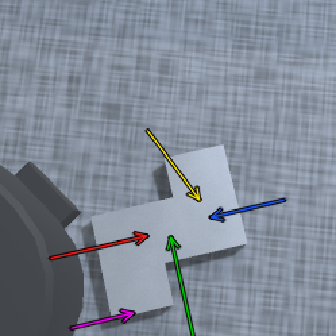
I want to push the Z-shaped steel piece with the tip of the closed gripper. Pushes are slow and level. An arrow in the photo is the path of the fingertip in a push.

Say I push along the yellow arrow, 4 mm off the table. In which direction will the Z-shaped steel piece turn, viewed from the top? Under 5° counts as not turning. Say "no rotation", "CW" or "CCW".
CW
